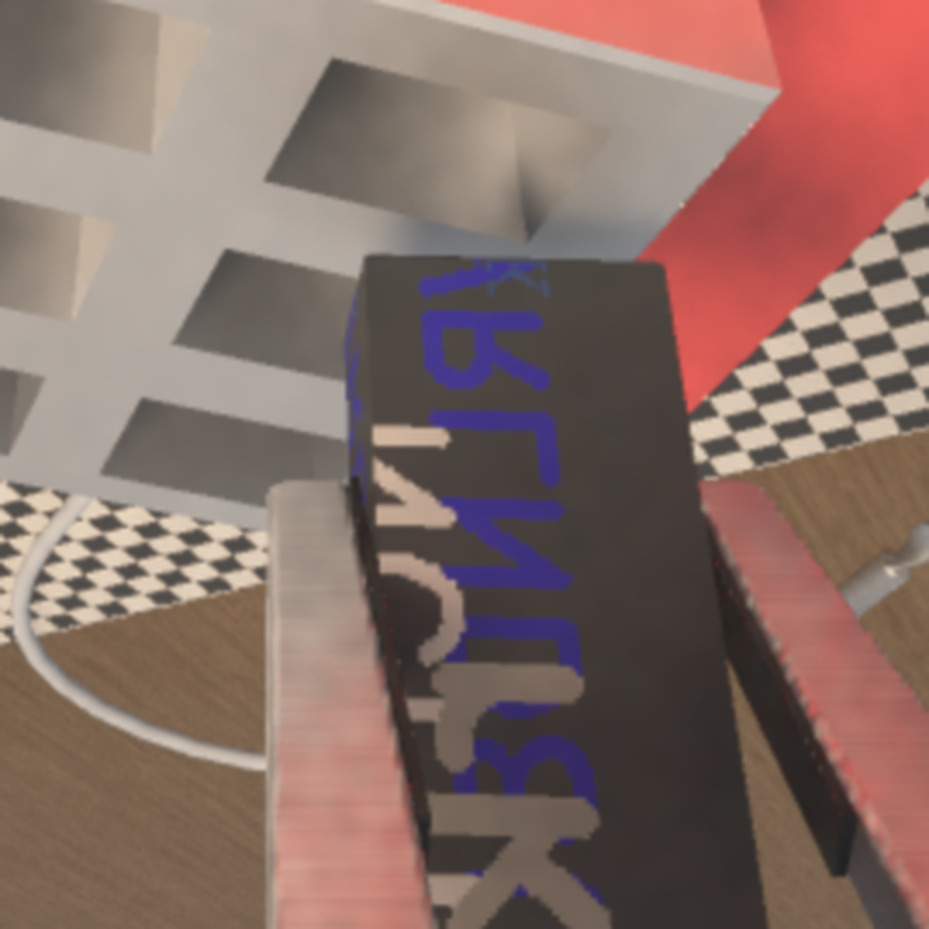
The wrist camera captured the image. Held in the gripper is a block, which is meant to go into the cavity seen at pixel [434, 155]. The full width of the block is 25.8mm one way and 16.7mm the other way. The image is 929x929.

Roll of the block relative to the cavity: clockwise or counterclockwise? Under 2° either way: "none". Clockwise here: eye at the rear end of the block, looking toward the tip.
counterclockwise
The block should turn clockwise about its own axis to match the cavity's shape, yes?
yes
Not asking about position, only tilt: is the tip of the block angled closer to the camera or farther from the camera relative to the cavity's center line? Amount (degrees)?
closer, 10°
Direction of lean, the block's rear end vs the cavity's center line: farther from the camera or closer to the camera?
farther
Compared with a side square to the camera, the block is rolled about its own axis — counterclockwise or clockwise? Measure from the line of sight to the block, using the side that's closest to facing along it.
clockwise
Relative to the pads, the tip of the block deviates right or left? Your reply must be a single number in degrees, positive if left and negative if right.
-2
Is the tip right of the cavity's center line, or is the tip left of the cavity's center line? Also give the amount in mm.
right, 4 mm
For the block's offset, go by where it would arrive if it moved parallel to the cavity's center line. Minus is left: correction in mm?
-4 mm
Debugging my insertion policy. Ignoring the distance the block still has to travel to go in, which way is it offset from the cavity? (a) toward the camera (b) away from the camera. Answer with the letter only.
b
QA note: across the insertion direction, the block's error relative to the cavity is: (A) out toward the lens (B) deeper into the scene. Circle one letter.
B
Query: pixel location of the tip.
(496, 297)
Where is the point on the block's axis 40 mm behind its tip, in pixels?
(541, 762)
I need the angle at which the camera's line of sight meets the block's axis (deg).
64°
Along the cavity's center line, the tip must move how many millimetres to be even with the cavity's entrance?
8 mm
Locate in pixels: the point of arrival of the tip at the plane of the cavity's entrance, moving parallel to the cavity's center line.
(488, 225)
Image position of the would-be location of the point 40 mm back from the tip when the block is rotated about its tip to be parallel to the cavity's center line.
(542, 734)
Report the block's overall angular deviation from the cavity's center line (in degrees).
10°
